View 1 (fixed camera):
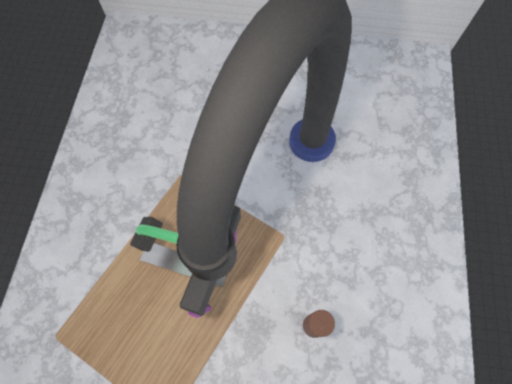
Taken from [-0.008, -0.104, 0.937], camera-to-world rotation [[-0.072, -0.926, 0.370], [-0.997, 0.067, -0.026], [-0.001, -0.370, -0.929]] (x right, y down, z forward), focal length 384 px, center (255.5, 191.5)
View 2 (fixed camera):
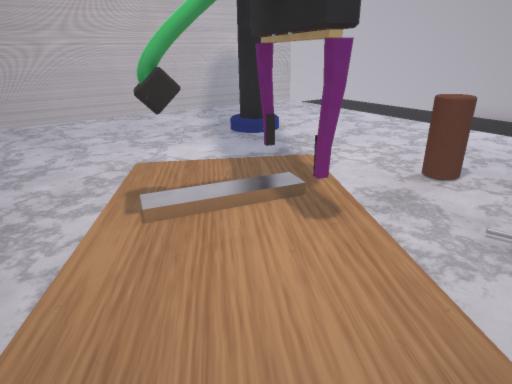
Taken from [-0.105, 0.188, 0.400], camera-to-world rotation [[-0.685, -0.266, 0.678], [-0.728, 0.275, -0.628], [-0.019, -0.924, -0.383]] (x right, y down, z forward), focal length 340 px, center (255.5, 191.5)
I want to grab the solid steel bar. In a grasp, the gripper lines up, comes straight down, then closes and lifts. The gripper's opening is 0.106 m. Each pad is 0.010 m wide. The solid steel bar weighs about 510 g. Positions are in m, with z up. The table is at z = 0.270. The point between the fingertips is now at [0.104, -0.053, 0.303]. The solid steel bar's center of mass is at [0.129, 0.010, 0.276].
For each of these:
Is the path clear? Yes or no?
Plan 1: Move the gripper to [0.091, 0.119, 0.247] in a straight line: No
